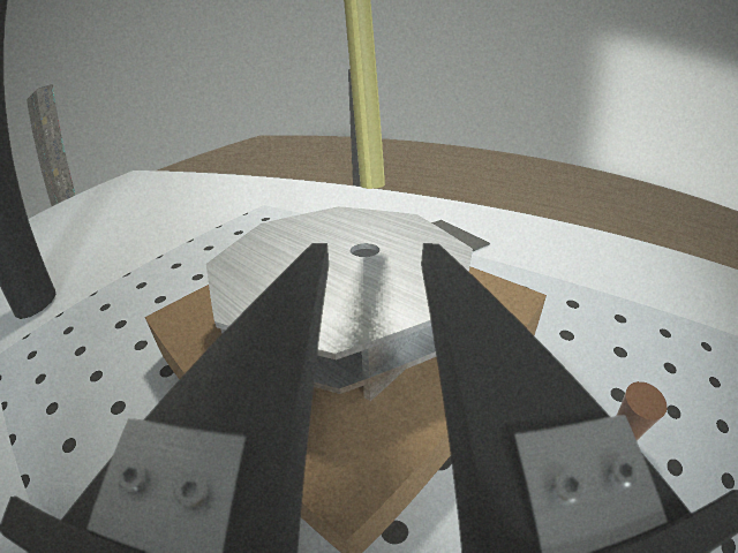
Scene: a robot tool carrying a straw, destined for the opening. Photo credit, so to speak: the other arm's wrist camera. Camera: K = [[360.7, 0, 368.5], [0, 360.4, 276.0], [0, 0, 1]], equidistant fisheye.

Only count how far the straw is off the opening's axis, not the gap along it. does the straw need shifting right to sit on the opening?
no
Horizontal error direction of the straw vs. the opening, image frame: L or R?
R
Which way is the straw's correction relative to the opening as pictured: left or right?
Left
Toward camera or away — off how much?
8.5 mm away from the camera.
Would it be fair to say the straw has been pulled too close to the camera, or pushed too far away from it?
pushed
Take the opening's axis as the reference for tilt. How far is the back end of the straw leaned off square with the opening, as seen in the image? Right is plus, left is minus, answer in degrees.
-3°
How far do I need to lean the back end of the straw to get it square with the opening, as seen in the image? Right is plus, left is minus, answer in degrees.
3°
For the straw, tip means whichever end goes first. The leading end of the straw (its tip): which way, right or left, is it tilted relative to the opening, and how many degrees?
Right, 3°
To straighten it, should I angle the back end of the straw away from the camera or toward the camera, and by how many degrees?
Toward the camera, 2 degrees
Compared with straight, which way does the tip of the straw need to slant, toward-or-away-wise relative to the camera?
Away from the camera
